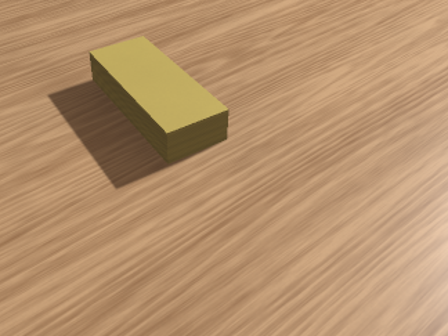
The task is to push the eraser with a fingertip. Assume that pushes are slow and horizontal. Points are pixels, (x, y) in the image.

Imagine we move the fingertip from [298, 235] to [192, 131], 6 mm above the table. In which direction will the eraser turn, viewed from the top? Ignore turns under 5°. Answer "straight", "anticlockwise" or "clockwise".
straight
